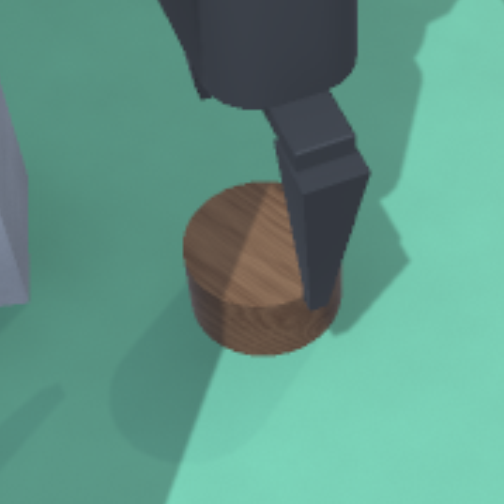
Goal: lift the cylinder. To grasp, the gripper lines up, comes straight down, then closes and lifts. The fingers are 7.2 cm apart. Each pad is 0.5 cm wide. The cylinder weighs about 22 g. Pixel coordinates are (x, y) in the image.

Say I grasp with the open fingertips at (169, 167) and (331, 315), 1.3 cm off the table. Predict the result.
It's held firmly, and lifts cleanly.
